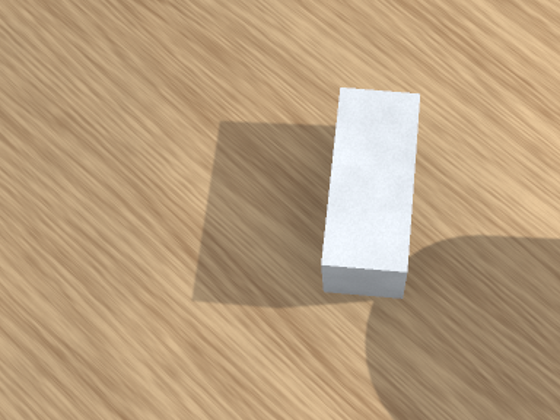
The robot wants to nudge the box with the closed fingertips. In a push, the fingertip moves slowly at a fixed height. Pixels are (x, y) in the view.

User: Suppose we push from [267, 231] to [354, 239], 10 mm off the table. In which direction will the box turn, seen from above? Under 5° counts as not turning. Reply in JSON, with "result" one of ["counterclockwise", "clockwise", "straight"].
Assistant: {"result": "counterclockwise"}
